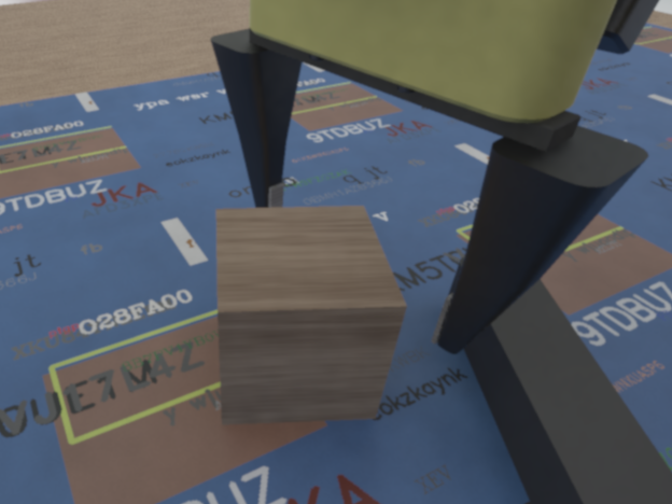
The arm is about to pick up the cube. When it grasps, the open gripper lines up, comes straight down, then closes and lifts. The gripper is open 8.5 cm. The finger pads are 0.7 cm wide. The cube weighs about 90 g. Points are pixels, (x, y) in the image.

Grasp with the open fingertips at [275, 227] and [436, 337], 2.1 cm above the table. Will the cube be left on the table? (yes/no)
yes
